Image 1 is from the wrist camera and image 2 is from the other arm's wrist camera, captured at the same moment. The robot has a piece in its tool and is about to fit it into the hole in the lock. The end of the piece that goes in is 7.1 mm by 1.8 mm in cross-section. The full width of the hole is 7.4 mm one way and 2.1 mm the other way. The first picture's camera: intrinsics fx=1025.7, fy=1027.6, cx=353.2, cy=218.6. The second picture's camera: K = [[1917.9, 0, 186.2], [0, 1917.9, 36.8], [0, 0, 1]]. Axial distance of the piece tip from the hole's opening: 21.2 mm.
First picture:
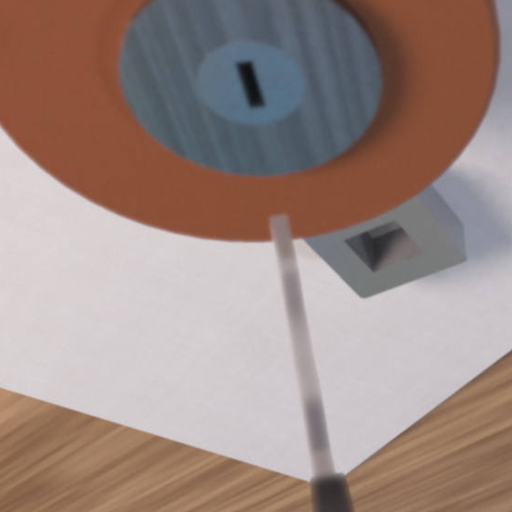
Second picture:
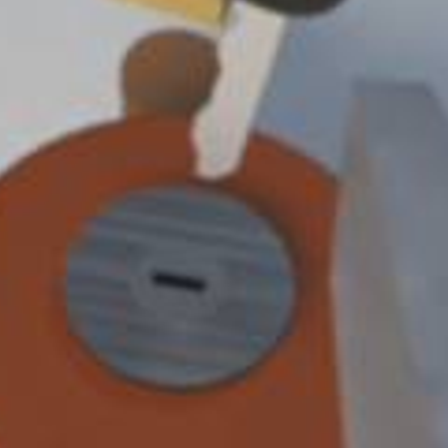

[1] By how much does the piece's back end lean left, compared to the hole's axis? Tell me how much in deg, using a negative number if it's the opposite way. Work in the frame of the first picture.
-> -11
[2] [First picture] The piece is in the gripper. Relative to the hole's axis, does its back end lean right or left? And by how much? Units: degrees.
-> Right, 11°
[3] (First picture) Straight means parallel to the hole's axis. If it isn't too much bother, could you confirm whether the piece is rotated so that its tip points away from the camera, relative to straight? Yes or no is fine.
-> No
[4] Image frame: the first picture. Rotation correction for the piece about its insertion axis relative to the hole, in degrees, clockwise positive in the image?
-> -10
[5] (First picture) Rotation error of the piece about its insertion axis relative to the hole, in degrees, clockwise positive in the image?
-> +10
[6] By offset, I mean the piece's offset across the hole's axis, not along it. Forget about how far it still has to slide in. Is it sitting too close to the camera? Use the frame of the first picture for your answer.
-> No
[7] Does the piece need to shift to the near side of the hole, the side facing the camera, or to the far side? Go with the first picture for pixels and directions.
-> near
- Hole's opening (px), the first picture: (250, 84)
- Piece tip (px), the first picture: (279, 221)
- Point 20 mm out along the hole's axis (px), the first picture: (238, 205)
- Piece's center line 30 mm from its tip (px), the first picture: (325, 483)
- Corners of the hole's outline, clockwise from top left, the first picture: (234, 62), (252, 60), (266, 106), (249, 108)
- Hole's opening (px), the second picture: (178, 281)
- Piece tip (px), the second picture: (205, 171)
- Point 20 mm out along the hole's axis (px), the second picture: (184, 200)
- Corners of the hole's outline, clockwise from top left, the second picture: (153, 270), (206, 280), (203, 293), (150, 283)
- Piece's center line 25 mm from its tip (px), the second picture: (250, 33)
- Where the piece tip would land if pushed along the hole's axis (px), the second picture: (197, 259)
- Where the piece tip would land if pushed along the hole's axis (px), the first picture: (287, 92)
